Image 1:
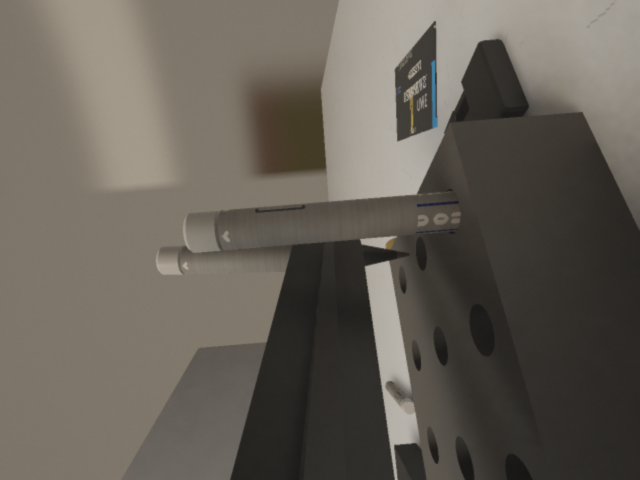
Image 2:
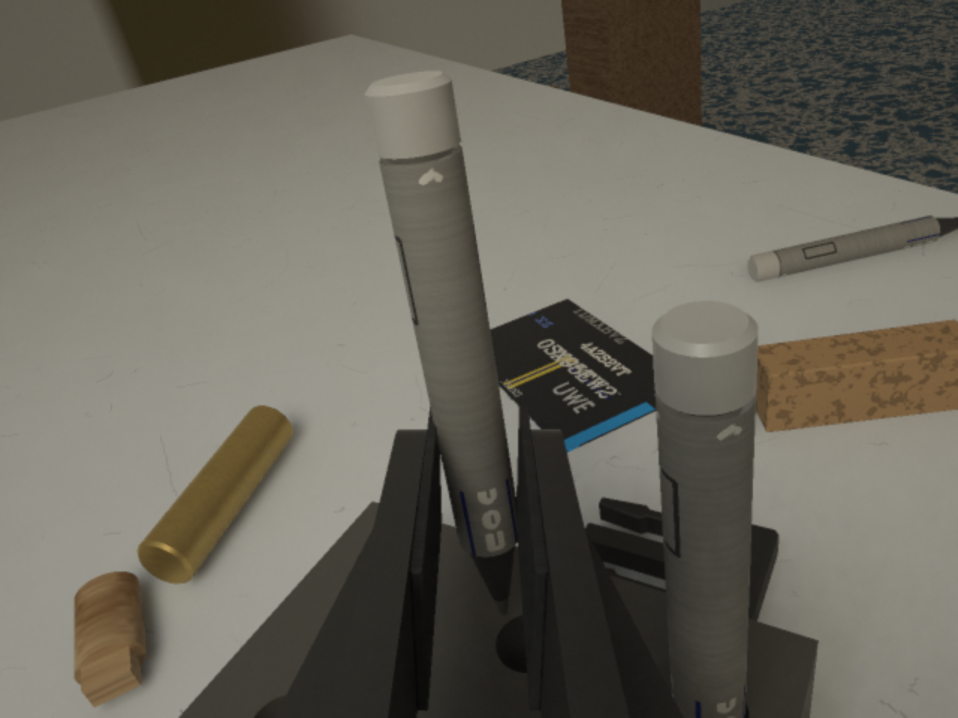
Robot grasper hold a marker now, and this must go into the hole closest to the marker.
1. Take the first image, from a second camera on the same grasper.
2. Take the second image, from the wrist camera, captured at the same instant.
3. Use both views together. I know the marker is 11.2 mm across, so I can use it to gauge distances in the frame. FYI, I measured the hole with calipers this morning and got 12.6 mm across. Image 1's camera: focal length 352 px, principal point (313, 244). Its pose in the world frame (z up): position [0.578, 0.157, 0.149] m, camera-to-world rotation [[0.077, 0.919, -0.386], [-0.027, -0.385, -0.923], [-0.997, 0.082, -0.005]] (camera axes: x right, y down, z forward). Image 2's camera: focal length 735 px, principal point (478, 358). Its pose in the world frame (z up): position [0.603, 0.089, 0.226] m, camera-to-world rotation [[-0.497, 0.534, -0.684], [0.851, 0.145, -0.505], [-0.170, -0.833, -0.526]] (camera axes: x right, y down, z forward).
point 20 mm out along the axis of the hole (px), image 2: (513, 568)
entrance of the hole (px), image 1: (421, 253)
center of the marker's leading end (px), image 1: (409, 254)
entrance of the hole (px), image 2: (529, 642)
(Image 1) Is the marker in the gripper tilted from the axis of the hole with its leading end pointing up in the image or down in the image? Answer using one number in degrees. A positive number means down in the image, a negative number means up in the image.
+3.4
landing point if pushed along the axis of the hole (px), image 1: (415, 253)
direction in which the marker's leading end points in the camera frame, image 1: [1.00, -0.02, -0.03]
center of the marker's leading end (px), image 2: (504, 612)
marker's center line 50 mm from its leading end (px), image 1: (279, 257)
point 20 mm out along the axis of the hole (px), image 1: (366, 258)
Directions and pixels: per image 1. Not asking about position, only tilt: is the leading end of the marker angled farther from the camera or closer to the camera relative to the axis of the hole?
closer
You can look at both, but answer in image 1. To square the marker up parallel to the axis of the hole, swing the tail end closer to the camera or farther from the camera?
closer
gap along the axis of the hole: 2.6 mm
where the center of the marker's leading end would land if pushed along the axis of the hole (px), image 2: (506, 621)
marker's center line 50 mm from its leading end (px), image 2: (463, 388)
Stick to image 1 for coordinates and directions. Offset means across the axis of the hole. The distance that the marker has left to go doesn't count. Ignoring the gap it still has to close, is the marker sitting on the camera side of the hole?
No
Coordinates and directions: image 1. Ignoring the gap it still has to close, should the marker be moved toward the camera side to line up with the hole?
Yes
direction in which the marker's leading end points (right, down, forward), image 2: [0.14, 0.87, 0.48]
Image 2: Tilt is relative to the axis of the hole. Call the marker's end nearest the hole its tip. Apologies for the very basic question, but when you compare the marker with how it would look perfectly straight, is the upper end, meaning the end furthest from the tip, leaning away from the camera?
Yes
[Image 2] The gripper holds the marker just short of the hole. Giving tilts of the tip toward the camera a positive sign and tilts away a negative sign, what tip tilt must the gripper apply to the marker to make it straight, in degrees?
-3.2°
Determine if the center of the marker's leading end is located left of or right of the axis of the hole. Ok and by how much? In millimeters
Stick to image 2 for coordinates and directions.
left, 3.4 mm
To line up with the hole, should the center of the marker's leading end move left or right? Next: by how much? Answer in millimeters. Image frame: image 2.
right, 3.4 mm
